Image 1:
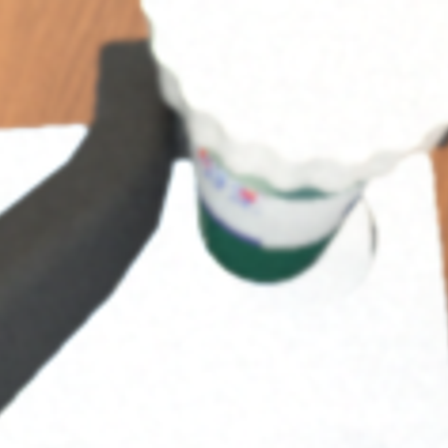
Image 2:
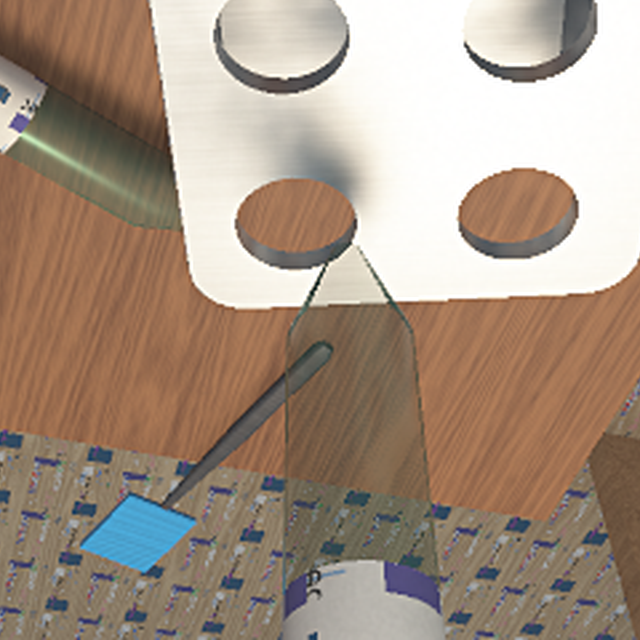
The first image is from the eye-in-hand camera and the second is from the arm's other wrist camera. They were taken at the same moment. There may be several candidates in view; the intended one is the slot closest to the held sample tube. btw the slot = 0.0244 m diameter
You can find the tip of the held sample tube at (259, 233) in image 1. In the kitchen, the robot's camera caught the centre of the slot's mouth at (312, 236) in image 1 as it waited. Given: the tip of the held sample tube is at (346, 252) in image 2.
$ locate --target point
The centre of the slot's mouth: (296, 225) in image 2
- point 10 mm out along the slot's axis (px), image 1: (316, 232)
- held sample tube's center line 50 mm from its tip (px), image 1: (274, 178)
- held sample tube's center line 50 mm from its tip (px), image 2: (357, 502)
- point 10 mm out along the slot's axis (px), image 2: (295, 261)
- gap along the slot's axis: 7.4 mm
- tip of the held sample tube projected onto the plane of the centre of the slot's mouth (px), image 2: (345, 225)
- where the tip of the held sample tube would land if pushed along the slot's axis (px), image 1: (257, 236)
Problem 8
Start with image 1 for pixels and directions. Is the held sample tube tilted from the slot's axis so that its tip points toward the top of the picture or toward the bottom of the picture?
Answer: down
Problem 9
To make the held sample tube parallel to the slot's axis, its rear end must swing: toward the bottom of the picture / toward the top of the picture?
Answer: down
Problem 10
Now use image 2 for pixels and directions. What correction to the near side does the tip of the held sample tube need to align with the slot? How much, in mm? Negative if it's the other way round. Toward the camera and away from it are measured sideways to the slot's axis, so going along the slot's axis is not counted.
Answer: 0.4
